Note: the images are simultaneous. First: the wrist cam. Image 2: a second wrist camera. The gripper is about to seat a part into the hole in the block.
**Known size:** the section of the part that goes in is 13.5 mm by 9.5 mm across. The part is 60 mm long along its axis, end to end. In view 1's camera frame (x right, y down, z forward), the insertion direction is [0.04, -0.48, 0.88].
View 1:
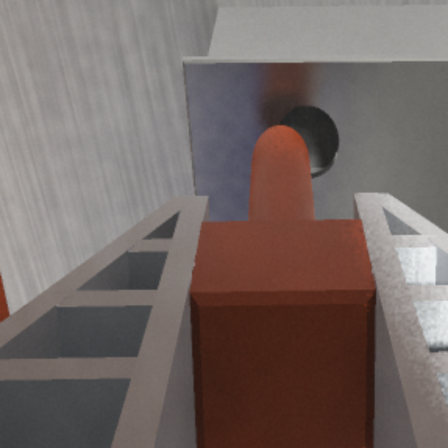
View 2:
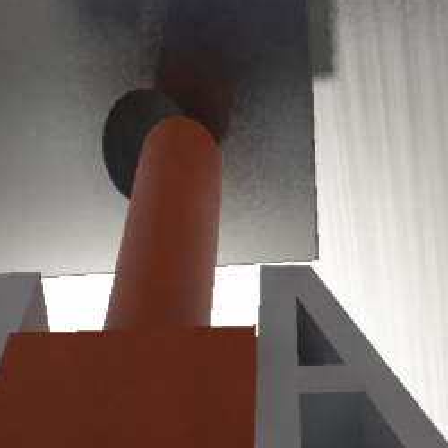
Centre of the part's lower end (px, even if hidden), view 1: [280, 163]
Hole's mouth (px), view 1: [307, 142]
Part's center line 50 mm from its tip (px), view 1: [283, 327]
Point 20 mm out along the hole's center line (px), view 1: [305, 216]
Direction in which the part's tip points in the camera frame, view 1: [-0.01, -0.27, 0.96]
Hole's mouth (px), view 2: [147, 148]
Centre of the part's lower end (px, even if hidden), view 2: [182, 166]
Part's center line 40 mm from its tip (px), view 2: [147, 403]
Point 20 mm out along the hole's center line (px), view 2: [134, 199]
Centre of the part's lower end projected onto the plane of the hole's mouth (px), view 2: [184, 151]
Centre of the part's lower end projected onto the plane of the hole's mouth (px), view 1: [282, 140]
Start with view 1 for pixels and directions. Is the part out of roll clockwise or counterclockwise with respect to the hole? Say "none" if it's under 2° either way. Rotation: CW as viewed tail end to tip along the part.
none
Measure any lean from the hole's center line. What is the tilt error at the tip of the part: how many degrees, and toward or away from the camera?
13.2° away from the camera
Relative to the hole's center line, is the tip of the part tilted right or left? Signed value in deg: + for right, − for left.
-2.1
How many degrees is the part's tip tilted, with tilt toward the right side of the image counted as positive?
-2.1°
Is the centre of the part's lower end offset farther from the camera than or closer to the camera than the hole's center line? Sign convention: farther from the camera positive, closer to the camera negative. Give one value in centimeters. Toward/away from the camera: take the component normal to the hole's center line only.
-0.03
